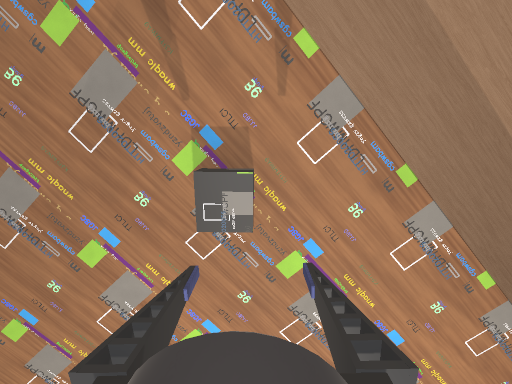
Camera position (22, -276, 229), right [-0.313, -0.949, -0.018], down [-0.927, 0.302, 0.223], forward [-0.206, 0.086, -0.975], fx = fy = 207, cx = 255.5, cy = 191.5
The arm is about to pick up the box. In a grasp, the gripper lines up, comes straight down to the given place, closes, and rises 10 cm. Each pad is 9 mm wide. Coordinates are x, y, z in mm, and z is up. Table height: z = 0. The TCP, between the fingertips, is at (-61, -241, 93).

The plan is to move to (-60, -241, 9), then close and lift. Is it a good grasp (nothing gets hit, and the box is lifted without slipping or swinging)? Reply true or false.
false

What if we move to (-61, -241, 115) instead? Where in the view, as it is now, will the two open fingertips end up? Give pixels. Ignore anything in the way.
(189, 291) and (310, 288)

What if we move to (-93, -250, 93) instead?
(223, 302) and (324, 299)

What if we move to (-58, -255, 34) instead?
(226, 230) and (303, 227)

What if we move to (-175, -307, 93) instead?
(322, 365) and (416, 364)

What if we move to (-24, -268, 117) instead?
(205, 228) and (338, 224)

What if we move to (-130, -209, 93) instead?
(193, 350) and (286, 349)

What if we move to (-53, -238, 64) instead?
(201, 243) and (289, 240)
